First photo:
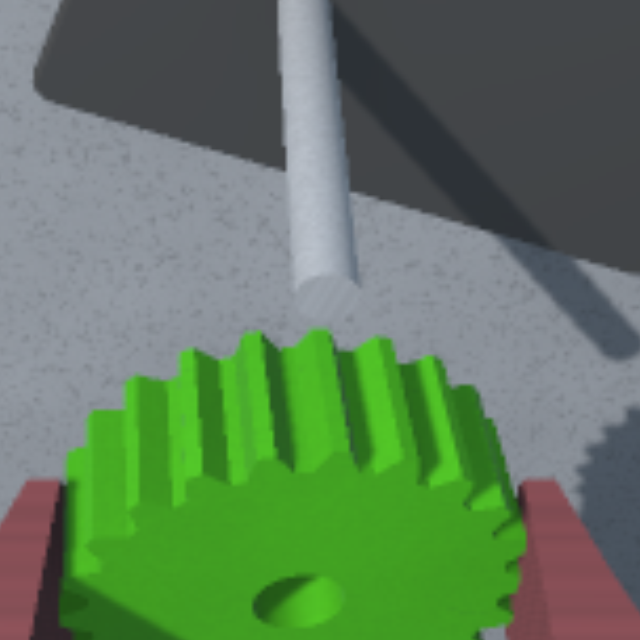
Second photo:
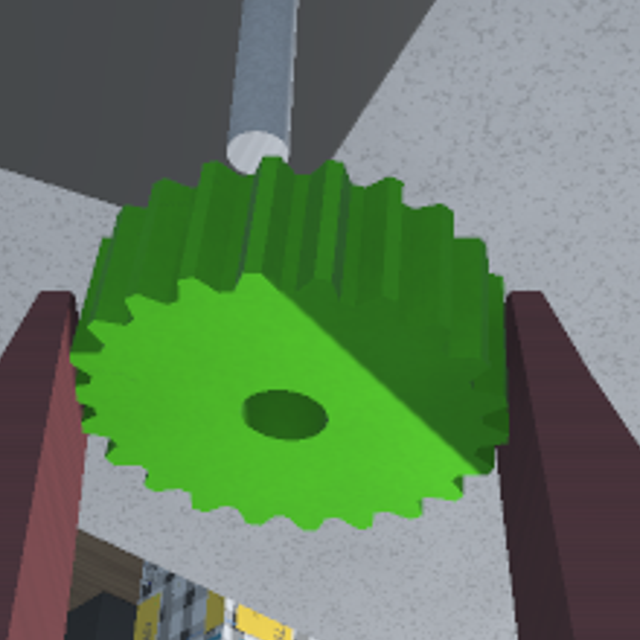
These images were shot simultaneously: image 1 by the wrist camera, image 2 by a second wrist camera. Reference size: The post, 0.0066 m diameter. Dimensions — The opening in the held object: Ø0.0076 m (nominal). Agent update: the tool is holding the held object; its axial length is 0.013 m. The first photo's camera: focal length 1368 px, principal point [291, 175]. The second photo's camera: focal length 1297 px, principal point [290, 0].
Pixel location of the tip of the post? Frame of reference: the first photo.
[327, 297]
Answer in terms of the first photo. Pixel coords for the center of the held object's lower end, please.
[283, 478]
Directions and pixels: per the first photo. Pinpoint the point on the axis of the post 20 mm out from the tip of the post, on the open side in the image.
[341, 463]
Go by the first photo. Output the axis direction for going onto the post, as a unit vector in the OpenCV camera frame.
[-0.04, -0.67, 0.74]
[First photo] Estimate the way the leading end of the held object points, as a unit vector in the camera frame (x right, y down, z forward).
[-0.11, -0.64, 0.76]
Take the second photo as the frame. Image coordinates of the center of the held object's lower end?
[298, 298]
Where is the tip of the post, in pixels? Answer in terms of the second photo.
[257, 153]
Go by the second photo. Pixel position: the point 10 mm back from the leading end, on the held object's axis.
[287, 390]
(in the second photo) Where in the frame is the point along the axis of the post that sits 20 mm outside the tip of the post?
[244, 303]
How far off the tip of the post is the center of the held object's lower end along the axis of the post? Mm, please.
20 mm
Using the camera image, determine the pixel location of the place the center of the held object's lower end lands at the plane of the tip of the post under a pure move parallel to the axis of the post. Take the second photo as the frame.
[305, 145]
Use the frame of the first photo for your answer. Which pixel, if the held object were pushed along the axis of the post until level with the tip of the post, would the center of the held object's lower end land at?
[275, 308]
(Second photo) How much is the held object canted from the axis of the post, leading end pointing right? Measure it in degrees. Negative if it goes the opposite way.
+4
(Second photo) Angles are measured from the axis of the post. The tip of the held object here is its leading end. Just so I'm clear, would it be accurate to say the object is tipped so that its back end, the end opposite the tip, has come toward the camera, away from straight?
No
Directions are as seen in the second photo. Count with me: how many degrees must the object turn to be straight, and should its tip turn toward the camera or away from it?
2 degrees, away from the camera.
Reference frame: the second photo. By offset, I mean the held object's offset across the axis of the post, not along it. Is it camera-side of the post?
Yes.
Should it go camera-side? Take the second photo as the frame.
No.
